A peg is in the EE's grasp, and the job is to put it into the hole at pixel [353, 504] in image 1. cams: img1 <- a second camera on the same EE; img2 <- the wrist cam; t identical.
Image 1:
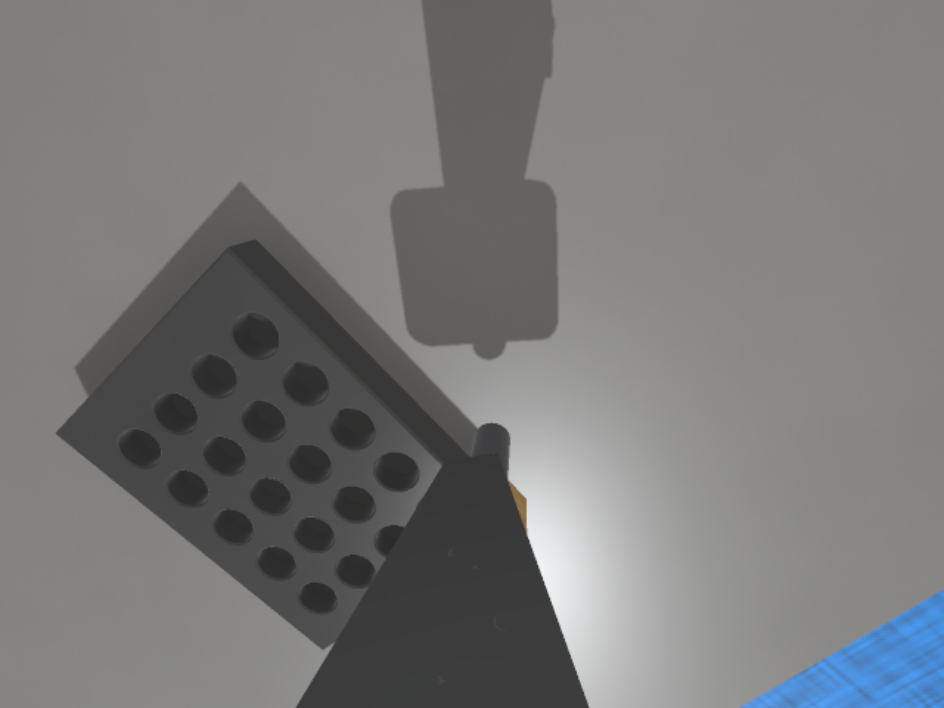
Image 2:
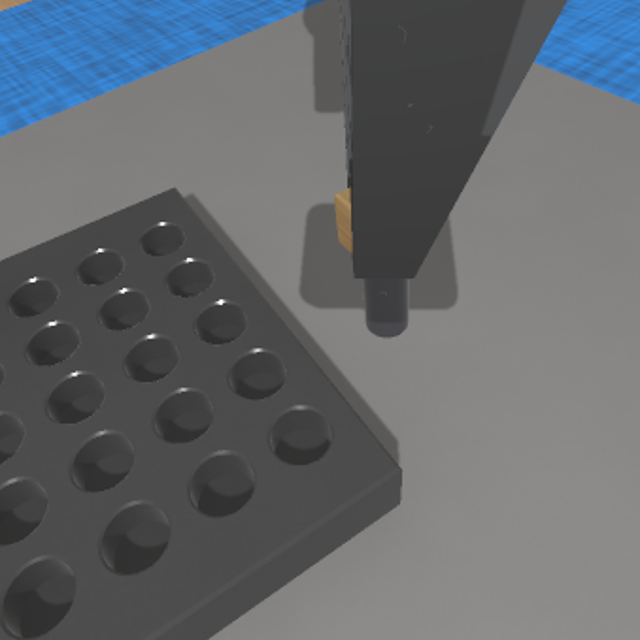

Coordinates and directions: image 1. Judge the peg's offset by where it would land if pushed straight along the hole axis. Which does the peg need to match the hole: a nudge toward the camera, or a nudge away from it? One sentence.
It needs a nudge away from the camera.
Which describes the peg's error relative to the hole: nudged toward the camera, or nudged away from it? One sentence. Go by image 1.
It's nudged toward the camera.
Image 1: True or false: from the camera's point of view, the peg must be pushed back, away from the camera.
True
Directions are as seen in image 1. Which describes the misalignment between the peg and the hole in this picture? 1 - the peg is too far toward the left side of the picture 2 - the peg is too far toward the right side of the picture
2
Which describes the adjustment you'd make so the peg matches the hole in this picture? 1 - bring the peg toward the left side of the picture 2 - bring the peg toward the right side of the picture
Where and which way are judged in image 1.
1
